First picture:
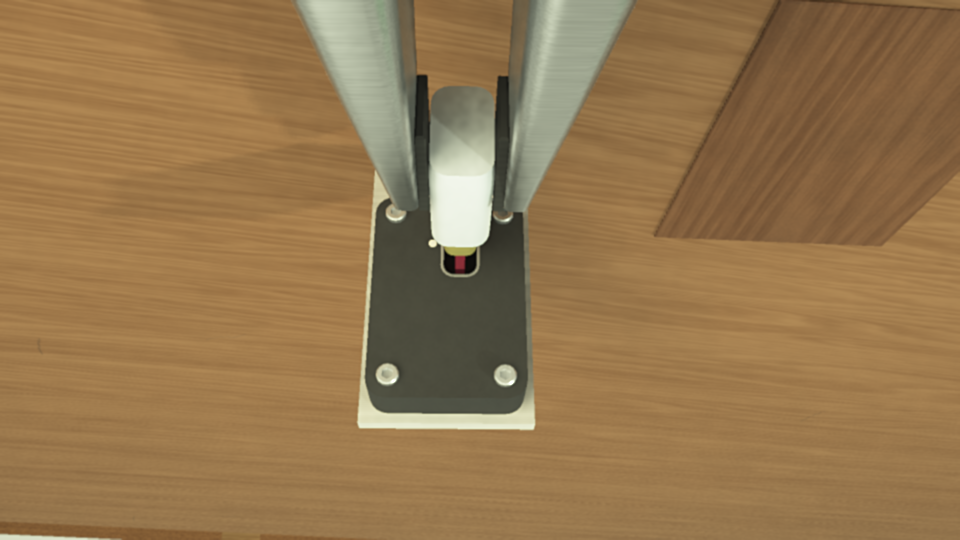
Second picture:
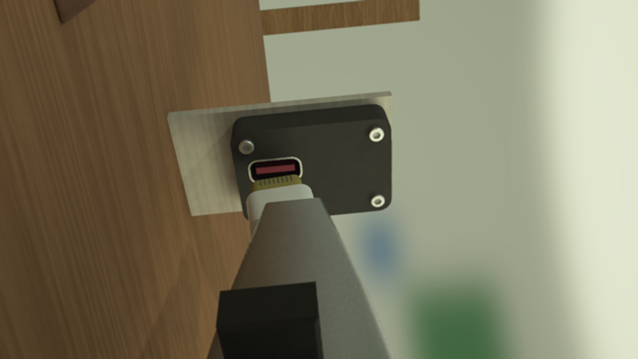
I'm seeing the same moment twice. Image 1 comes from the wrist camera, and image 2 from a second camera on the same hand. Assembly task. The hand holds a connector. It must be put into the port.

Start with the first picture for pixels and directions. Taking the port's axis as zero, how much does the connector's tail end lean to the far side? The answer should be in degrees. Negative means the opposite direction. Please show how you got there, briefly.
If it were straight, the connector would be seen about 31° from end-on
It's seen about 24° from end-on
Its tail end leans 31 - 24 = 7° to the near side, so its leading end points to the far side
=> -7
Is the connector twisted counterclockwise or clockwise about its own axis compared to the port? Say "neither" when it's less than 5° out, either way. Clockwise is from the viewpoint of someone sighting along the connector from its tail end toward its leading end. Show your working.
Across its leading end, its midline runs from (444, 223) to (476, 223)
Matched to the port, that would run from (444, 223) to (476, 223)
So it's rolled about 0°
=> neither
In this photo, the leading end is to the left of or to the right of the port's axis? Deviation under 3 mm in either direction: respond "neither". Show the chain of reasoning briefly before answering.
Leading end at (460, 223), port at (460, 244)
Gap along the axis ≈ 10.9 mm
Pushed straight in, it lands at (460, 245)
Its miss has a component of 0.1 px left
Scale that way ≈ 3.83 px/mm
Offset = 0.1 / 3.83 = 0.0 mm
=> neither
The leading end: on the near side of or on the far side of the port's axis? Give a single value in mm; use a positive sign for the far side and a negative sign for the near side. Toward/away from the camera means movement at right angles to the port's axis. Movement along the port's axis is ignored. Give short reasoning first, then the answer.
The first picture: leading end at (460, 223), port at (460, 244)
The second picture: leading end at (276, 187), port at (275, 170)
Let g be the gap along the axis, d the offset away from the first picture's camera, and s the offset to the right in the first picture
s ≈ 0.0 mm
In the first picture it looks 5.1 mm out along the axis: 0.5 g + 0.87 d = 5.1
In the second picture it looks 0.3 mm across the axis (right is positive): -0.99 d - 0.12 s = 0.3
Solving: g = 10.7 mm, d = -0.3 mm
=> -0.3
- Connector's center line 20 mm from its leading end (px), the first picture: (461, 187)
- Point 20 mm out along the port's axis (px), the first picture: (460, 202)
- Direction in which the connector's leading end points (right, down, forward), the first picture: [-0.02, 0.35, 0.94]
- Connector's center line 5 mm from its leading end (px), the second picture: (278, 195)
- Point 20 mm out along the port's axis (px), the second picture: (275, 202)
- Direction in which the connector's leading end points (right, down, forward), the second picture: [-0.17, -0.53, 0.83]
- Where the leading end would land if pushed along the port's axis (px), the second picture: (276, 170)
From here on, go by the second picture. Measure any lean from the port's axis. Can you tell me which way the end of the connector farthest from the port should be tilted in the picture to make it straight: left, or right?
Left
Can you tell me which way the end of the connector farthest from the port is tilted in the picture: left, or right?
Right
